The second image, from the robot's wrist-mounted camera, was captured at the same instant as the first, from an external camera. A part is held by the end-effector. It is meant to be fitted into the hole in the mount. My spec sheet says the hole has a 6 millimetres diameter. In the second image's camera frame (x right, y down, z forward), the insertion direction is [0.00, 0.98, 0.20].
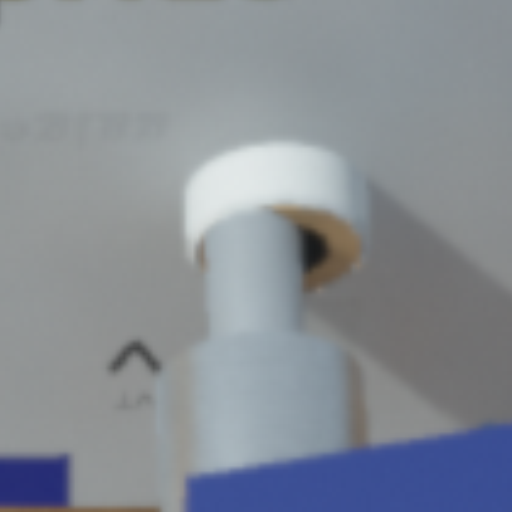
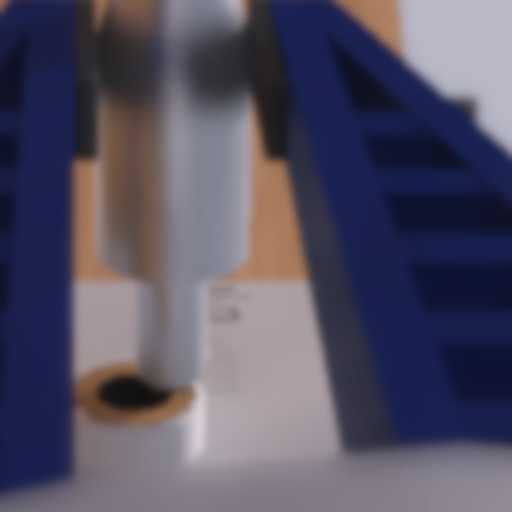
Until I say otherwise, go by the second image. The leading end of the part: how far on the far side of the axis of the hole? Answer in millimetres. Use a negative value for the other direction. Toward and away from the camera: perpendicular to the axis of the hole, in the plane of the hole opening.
1.9

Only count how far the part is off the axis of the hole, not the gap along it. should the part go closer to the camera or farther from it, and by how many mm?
closer to the camera, 1.9 mm

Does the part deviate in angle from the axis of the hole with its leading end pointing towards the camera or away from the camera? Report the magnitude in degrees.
0 degrees

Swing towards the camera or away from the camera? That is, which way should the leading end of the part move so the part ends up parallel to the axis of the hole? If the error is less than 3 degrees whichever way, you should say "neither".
neither
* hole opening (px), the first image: (279, 250)
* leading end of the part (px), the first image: (251, 225)
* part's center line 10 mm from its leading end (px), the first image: (259, 371)
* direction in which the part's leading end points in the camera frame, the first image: [-0.02, -0.86, 0.52]
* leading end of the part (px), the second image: (170, 379)
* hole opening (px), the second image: (134, 393)
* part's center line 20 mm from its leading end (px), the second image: (172, 140)
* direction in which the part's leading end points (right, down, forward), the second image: [0.00, 0.98, 0.20]
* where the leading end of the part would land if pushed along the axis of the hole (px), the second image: (170, 381)
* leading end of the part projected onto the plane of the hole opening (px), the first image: (251, 223)
